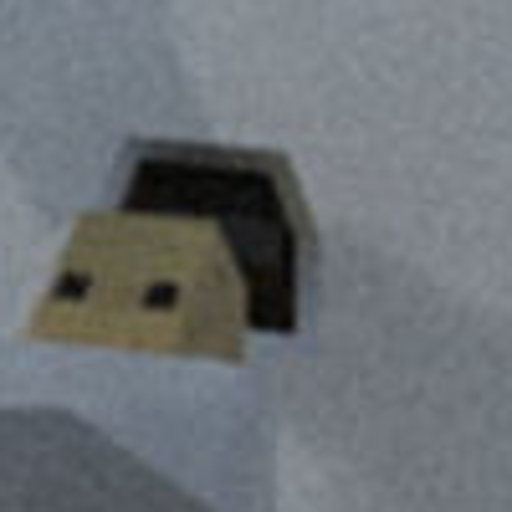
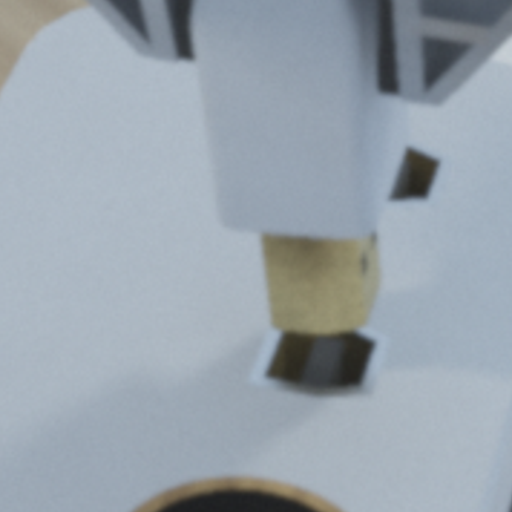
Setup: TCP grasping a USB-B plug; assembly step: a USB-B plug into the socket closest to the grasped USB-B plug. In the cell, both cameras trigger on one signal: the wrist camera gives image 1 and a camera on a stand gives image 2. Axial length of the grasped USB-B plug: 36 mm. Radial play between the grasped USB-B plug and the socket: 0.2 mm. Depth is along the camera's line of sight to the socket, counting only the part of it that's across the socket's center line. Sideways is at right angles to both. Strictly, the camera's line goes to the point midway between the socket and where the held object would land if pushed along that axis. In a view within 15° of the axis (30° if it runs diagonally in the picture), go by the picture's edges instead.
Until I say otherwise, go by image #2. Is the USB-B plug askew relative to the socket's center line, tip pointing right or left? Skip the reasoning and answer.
Right
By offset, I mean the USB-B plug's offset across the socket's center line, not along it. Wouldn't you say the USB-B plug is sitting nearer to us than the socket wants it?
No
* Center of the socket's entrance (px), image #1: [204, 245]
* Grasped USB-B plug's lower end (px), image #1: [152, 286]
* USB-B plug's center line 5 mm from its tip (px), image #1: [125, 358]
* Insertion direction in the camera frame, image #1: [0.26, -0.24, 0.94]
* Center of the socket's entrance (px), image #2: [322, 355]
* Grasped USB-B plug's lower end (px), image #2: [329, 303]
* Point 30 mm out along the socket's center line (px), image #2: [349, 38]
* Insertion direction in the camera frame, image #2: [0.00, 0.75, 0.67]
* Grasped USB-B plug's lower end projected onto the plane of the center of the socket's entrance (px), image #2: [325, 345]
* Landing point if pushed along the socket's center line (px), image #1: [177, 243]
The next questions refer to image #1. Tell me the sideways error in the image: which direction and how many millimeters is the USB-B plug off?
Left, 1.1 mm
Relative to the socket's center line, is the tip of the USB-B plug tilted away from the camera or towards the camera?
Towards
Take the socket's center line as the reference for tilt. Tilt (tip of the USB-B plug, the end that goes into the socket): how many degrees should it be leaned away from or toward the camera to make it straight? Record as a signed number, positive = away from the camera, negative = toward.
6°
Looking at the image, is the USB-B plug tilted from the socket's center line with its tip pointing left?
Yes
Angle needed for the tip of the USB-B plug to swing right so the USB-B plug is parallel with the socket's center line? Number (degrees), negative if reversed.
+6
